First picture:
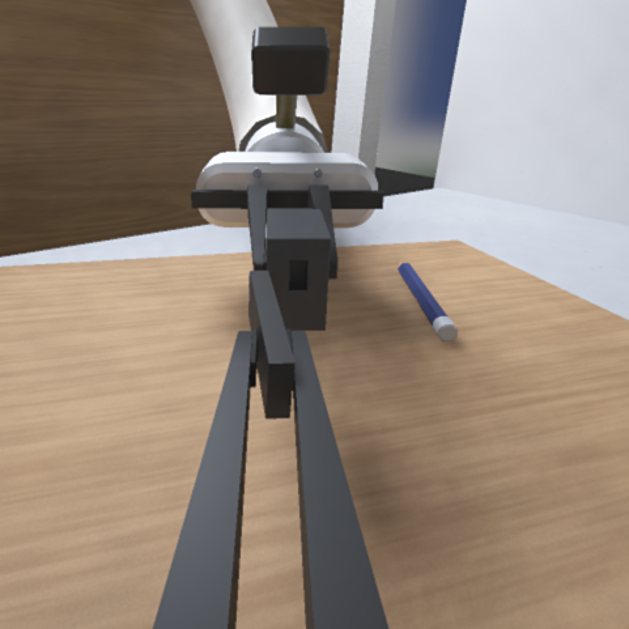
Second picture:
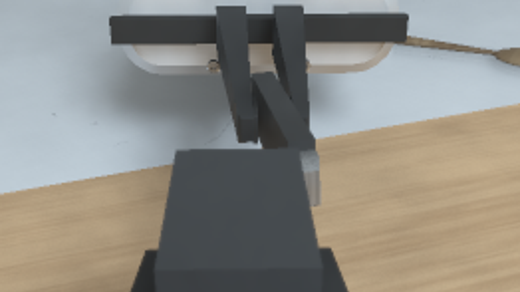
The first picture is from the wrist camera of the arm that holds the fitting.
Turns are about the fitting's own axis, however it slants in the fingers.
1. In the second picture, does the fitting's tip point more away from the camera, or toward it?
Toward
